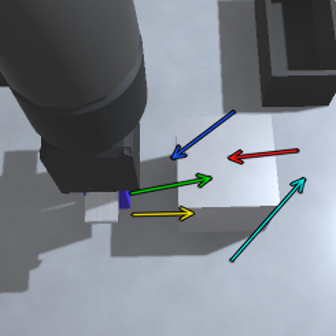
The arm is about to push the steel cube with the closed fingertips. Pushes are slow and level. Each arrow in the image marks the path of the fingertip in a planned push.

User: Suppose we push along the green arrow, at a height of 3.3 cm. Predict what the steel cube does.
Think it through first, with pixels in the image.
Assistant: The push goes from [131, 193] to [209, 178].
In the image, it goes mostly right.
The center of mass is at [222, 176].
The push's line passes through the center of mass.
Pushing right, through the center of mass, slides it with almost no turn.
Answer: It slides along with almost no turn.
